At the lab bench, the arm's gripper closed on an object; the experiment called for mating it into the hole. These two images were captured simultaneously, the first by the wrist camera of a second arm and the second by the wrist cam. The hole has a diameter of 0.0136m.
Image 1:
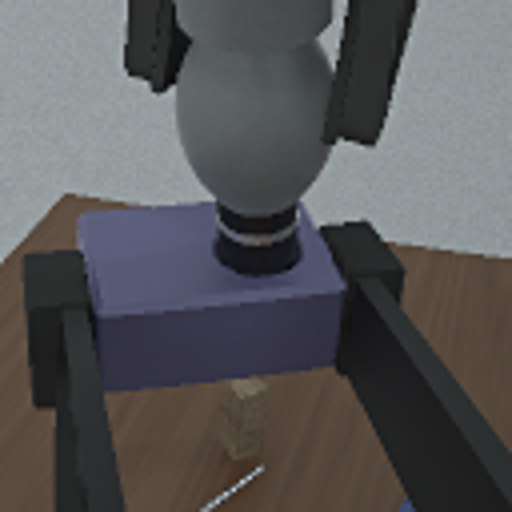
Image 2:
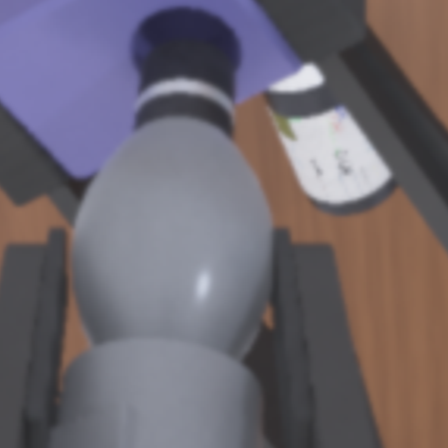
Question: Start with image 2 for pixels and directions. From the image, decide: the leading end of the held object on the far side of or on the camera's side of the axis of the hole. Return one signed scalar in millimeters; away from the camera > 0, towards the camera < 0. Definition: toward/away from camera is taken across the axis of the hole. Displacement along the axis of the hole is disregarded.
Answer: 1.9
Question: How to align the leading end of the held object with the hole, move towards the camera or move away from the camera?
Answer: Towards
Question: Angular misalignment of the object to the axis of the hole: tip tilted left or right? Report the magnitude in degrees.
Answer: Left, 1°
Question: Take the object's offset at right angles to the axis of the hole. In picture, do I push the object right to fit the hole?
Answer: No
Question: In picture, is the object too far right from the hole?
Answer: Yes
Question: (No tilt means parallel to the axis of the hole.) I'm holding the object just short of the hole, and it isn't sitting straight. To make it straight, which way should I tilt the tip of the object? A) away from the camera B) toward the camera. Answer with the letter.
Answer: A
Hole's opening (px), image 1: x=258, y=247
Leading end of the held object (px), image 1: x=257, y=249
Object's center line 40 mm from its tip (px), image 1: x=255, y=18
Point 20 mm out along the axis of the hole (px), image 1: x=266, y=131
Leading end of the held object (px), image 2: x=188, y=69
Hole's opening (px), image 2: x=185, y=51
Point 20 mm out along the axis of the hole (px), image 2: x=173, y=166
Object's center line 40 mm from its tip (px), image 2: x=163, y=378
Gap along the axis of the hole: 1.1 mm
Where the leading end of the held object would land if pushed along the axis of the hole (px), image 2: x=189, y=64
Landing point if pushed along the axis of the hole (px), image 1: x=256, y=255
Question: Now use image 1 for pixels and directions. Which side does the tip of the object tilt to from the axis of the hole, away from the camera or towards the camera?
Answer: Away
